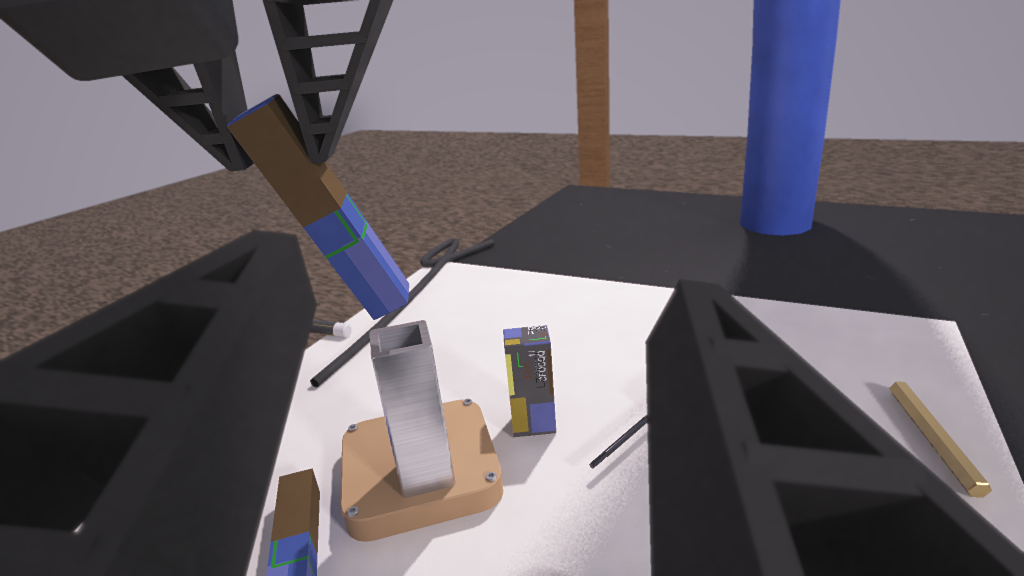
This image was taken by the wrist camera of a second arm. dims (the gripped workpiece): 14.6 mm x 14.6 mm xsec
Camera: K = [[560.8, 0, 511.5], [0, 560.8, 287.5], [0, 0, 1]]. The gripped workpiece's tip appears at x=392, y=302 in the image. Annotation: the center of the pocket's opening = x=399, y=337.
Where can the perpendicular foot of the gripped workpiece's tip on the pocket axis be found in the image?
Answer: x=392, y=302

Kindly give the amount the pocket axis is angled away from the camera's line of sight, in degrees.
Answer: 61.2 degrees

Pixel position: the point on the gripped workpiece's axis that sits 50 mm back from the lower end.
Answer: x=312, y=191

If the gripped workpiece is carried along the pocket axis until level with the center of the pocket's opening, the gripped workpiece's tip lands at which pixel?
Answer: x=399, y=337

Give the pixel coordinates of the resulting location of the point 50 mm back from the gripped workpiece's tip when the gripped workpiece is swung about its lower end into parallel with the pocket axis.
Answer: x=367, y=172

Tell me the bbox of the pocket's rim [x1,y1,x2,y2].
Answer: [377, 324, 422, 352]

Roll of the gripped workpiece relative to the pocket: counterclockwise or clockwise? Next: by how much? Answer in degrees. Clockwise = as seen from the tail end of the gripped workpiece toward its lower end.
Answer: Clockwise, 9.4 degrees

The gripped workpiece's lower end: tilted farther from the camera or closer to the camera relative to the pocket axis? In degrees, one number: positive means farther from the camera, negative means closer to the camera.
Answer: +0.9

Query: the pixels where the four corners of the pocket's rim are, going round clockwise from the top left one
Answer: x=377, y=332, x=418, y=324, x=422, y=343, x=379, y=352

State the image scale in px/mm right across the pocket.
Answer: 2.6

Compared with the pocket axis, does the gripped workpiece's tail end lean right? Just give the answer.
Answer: No

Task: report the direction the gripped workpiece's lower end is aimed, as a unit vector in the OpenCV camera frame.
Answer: [0.43, 0.76, 0.49]

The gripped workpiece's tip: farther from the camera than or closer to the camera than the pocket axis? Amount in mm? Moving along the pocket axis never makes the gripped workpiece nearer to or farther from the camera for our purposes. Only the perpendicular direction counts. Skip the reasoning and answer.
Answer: Farther, 0.2 mm
